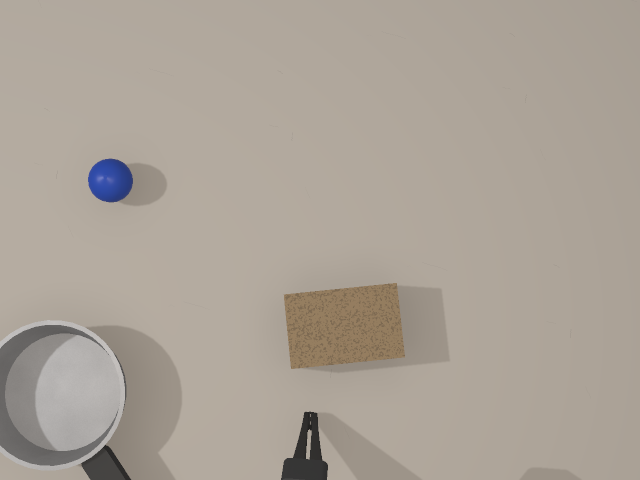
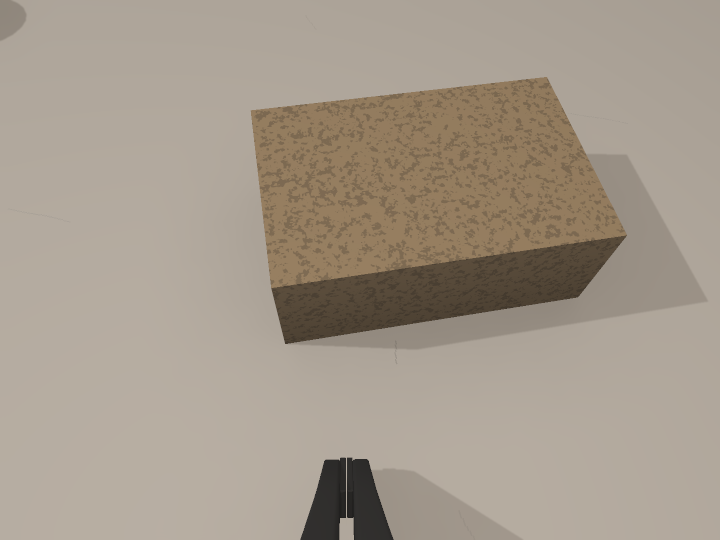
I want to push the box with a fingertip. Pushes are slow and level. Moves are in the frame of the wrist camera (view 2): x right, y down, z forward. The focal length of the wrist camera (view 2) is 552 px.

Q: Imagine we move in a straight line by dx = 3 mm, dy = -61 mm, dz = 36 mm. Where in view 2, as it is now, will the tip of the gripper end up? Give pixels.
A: (360, 226)

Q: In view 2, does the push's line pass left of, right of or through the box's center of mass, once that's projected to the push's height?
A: Left of it

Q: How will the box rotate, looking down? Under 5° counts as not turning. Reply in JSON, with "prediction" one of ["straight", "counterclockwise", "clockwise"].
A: {"prediction": "clockwise"}
